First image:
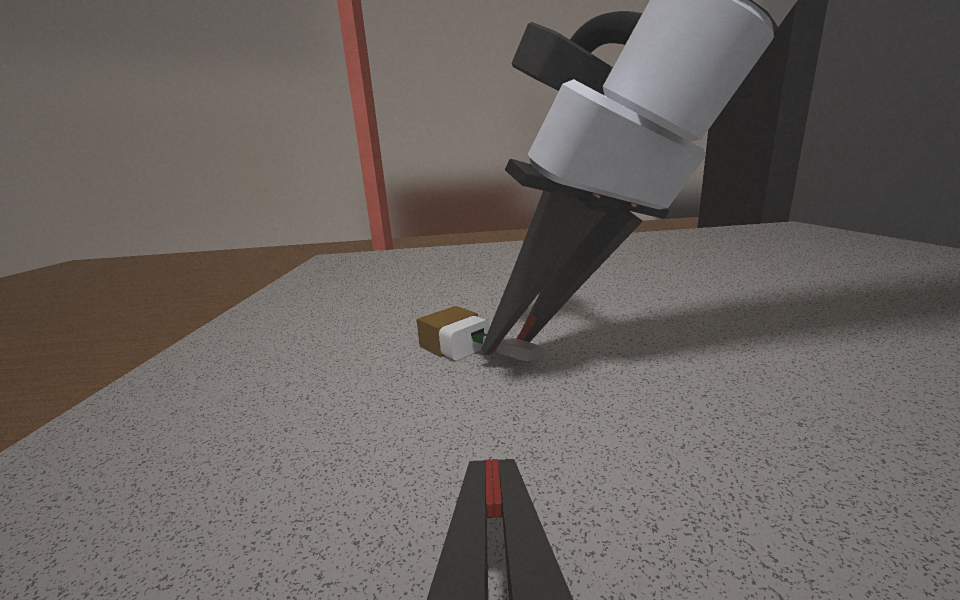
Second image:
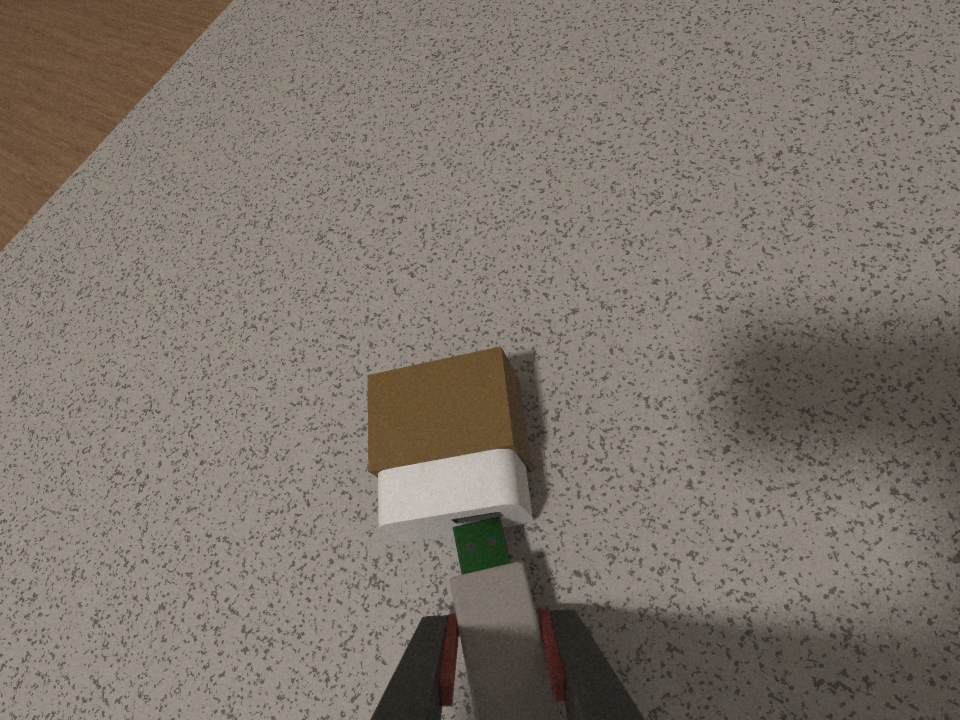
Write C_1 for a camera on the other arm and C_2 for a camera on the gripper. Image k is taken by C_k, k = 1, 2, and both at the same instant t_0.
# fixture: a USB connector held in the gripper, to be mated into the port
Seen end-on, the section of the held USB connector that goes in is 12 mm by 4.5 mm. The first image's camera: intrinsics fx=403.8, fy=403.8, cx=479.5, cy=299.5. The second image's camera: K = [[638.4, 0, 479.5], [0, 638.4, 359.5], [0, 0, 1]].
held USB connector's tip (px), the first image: (477,336)
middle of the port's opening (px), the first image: (477,333)
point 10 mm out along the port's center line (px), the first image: (487,337)
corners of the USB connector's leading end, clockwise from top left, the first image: (472,334), (483,333), (482,338), (472,340)
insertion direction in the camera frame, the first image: [-0.66, -0.20, 0.72]
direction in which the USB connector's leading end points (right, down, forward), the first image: [-0.75, -0.16, 0.64]
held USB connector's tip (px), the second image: (476,523)
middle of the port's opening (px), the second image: (477,517)
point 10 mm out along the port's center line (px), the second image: (481,559)
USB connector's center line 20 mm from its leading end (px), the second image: (494,607)
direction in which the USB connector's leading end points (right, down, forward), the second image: [-0.21, -0.84, 0.49]
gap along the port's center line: 0.9 mm
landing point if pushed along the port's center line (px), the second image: (476,520)
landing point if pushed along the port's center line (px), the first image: (477,336)
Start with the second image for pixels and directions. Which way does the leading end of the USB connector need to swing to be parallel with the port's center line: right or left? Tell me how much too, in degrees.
7° right
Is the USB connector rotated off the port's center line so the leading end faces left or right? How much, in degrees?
7° left
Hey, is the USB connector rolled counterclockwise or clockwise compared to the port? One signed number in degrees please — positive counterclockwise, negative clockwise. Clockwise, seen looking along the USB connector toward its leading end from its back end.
-14
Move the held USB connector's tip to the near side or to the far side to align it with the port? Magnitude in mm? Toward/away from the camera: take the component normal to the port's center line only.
2.3 mm to the near side
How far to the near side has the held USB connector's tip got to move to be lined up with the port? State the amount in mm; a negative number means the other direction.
2.3
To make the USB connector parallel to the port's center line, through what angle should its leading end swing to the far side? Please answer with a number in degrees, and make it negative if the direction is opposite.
-2
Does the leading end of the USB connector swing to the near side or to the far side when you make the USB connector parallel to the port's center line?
near side
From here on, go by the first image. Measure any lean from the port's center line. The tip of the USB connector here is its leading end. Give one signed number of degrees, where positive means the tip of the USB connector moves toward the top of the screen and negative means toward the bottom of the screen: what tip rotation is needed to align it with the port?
4
